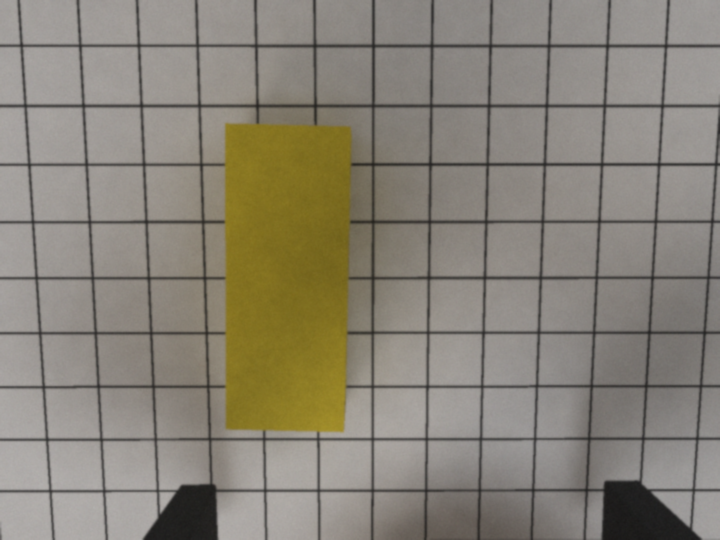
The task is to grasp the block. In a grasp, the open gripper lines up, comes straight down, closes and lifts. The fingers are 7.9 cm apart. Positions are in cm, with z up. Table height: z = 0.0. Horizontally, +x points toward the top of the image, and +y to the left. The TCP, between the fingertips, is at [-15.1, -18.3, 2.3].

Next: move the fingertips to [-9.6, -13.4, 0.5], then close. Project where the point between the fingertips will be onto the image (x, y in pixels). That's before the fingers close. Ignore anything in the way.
[187, 261]

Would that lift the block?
Yes.
